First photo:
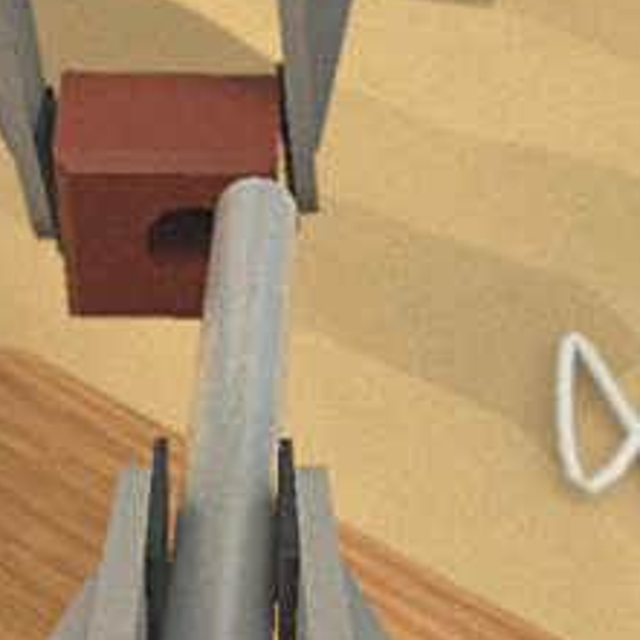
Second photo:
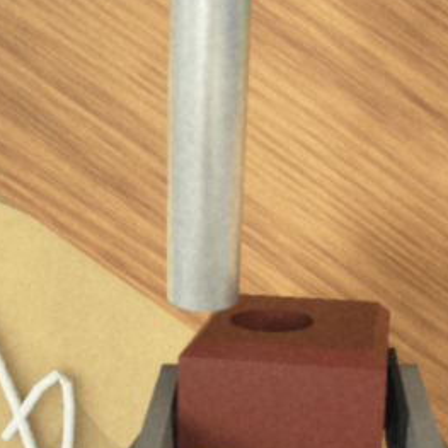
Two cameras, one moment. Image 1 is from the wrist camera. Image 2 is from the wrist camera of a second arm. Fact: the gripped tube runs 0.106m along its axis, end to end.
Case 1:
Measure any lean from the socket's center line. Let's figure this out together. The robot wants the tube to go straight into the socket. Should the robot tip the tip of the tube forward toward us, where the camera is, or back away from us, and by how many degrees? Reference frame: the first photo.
Forward toward us, 10.9 degrees.

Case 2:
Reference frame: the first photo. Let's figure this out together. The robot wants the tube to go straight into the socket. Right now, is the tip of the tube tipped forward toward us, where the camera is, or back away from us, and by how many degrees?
Back away from us, 10.9 degrees.

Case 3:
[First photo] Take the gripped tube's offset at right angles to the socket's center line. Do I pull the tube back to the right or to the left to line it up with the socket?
left

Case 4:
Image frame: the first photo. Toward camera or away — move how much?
10 mm away from the camera.

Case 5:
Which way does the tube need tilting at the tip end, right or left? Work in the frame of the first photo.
Left
